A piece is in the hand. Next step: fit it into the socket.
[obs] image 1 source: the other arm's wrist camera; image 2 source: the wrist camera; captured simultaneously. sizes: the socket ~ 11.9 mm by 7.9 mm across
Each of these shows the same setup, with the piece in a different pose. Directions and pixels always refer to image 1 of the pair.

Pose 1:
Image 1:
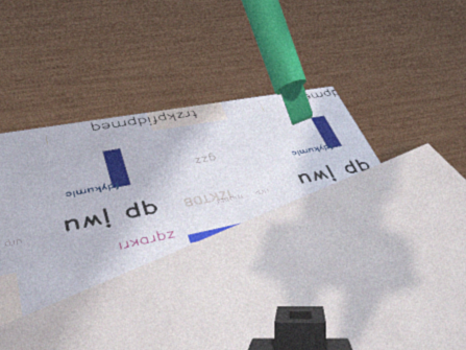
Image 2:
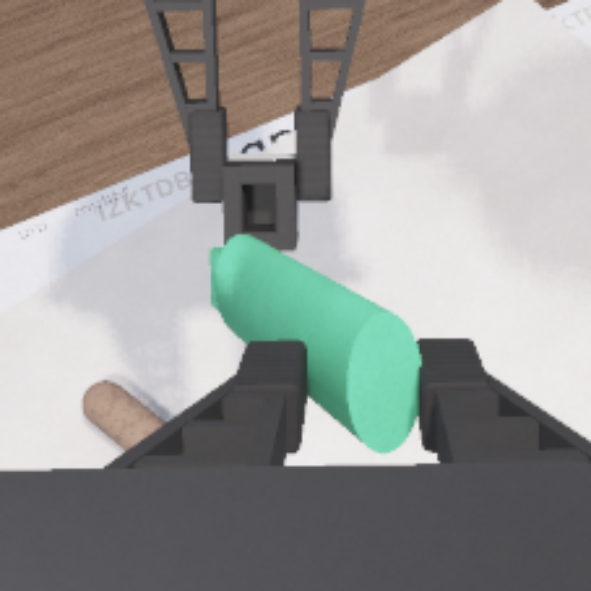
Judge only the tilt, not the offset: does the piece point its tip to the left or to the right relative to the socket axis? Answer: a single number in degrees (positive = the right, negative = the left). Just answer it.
21
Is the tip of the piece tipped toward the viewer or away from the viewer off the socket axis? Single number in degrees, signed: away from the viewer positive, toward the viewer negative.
2
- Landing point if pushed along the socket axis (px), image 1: (302, 312)

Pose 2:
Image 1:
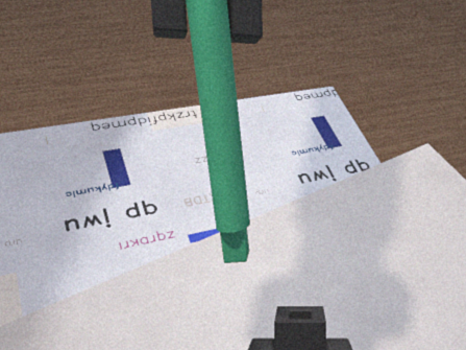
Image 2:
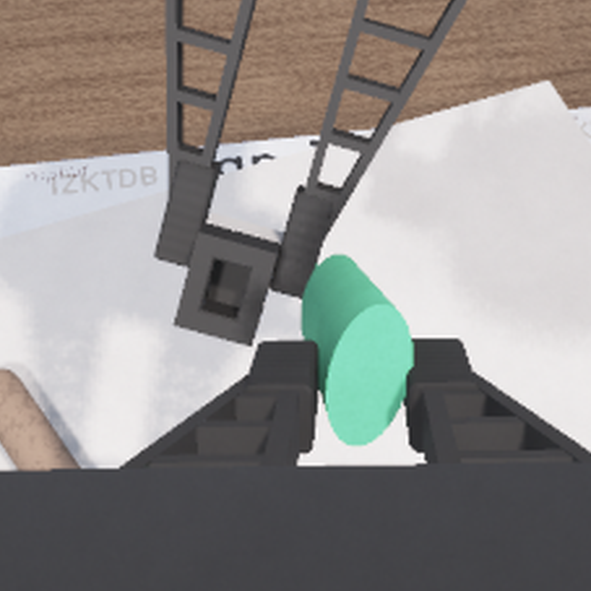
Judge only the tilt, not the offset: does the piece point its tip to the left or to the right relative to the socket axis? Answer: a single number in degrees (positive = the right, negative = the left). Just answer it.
4
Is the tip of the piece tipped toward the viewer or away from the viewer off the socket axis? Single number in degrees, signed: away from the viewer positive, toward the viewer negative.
7
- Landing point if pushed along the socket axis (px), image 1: (239, 321)

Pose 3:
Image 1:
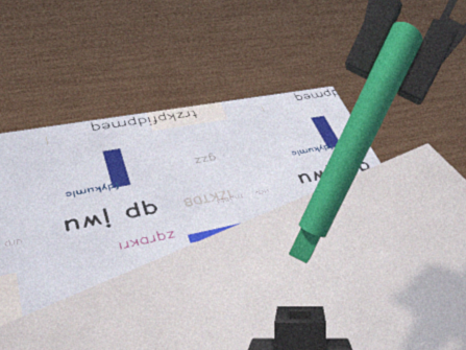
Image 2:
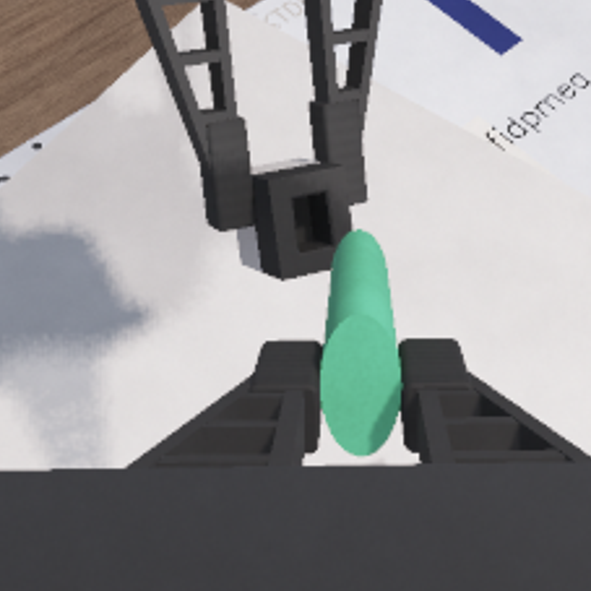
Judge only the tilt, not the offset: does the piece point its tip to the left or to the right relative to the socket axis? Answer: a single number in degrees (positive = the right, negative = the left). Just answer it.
-26
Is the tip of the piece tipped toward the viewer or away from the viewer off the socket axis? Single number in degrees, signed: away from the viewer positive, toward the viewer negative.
2
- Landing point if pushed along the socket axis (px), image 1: (299, 308)
